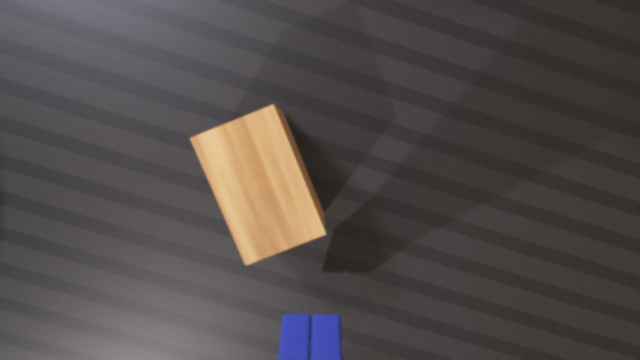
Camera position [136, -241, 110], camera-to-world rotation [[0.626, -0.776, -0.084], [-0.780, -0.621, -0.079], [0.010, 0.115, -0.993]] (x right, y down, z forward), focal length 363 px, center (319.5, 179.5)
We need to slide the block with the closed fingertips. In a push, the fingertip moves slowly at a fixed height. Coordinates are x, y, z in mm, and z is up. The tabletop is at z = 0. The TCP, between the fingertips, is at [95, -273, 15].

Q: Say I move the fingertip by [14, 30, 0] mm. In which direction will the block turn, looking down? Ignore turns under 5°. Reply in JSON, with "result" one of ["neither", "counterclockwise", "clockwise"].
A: {"result": "clockwise"}
